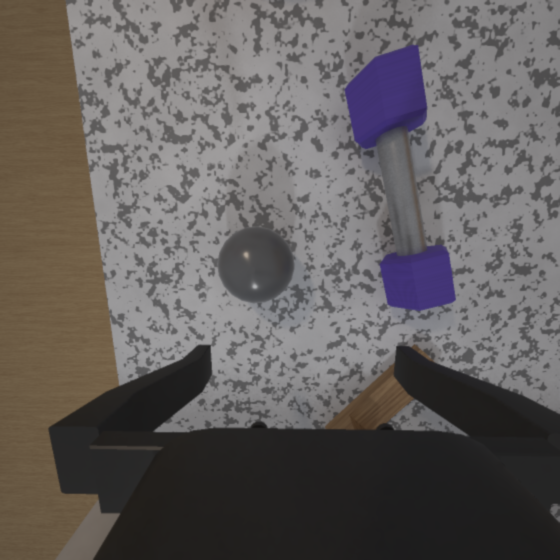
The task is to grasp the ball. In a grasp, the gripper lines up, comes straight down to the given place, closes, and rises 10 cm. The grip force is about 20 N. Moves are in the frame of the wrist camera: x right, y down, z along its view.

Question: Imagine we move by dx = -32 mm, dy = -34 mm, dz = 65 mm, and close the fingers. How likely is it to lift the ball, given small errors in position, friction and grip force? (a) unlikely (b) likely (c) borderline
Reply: c

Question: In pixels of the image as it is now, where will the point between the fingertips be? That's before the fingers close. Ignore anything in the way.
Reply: (257, 294)

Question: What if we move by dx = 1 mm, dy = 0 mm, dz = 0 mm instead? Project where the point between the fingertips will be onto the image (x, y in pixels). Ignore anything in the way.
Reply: (304, 360)

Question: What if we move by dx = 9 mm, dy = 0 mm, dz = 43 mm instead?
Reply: (309, 340)

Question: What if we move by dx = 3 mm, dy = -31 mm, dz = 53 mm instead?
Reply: (299, 297)

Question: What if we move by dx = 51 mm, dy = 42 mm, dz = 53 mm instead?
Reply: (359, 389)

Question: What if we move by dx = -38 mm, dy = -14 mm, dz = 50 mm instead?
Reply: (248, 320)

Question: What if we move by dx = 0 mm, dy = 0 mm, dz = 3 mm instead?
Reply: (301, 358)

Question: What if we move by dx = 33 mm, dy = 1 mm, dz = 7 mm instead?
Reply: (356, 357)
